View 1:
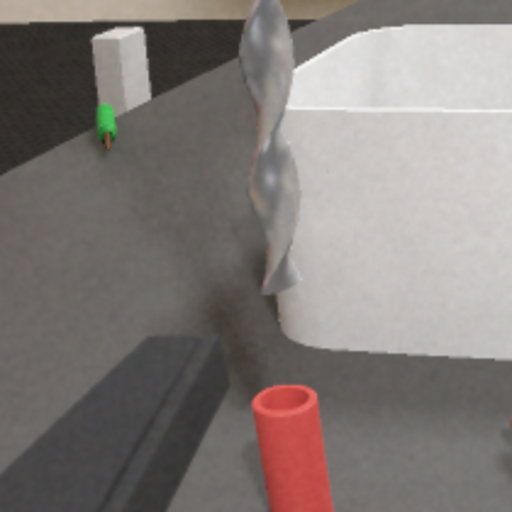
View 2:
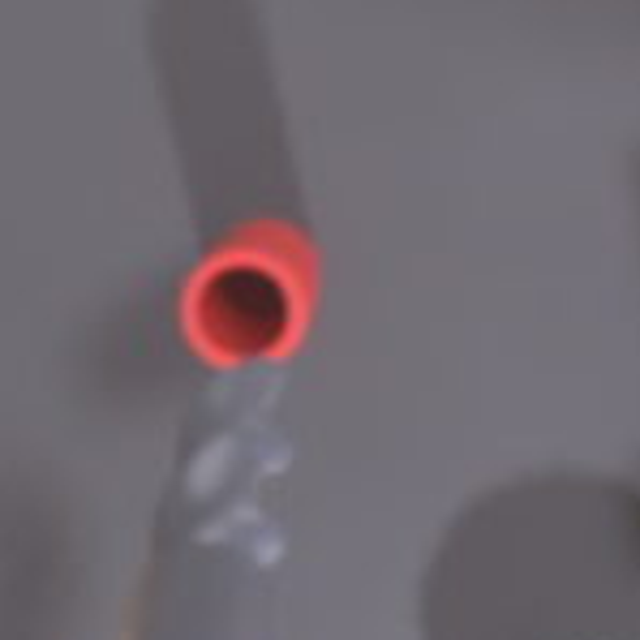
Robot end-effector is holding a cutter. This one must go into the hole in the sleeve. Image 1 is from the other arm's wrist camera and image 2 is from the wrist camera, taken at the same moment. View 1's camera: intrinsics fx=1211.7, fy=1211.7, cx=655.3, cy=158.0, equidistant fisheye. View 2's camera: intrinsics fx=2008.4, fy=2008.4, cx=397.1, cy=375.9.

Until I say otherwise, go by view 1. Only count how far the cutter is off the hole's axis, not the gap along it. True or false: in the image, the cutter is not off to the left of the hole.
True

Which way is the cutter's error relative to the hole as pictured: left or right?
Right

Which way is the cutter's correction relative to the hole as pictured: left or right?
Left

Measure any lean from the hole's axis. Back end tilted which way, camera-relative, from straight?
Toward the camera.

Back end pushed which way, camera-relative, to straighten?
Away from the camera.

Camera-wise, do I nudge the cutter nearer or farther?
farther

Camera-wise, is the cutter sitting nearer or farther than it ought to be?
nearer

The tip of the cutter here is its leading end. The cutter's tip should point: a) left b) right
b

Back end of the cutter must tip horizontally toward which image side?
Left

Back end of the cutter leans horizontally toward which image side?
Right
